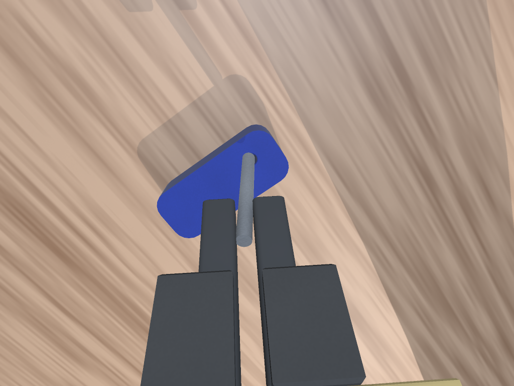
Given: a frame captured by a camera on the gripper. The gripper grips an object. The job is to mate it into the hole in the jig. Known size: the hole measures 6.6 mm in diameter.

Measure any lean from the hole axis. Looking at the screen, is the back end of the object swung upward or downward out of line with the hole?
downward

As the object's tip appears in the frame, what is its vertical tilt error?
Tip tilted up

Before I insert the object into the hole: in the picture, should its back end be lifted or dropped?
Lifted

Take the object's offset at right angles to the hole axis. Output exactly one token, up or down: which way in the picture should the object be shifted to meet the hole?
down

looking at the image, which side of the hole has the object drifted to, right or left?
left

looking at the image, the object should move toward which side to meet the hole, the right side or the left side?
the right side

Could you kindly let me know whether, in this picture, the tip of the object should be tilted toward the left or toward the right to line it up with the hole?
The tip should be tilted toward the left.
